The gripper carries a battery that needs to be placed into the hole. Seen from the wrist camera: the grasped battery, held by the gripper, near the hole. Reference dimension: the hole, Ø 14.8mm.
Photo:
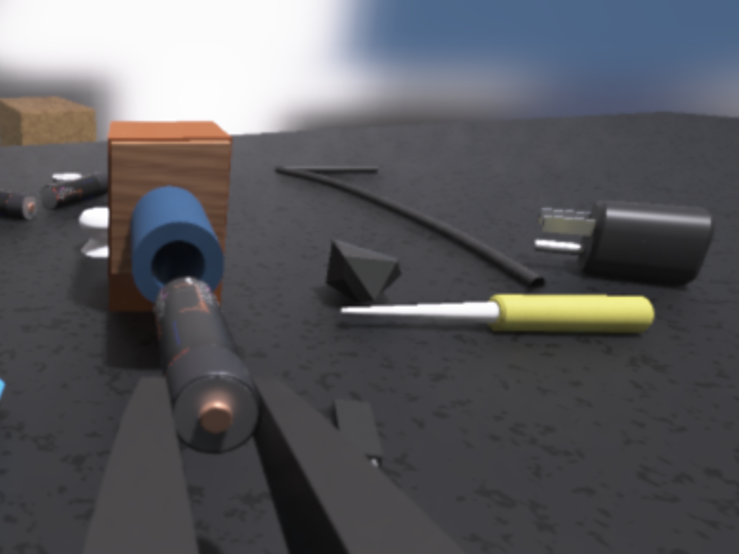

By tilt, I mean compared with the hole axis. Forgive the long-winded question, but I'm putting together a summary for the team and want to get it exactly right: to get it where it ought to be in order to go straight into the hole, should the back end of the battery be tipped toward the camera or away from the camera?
Away
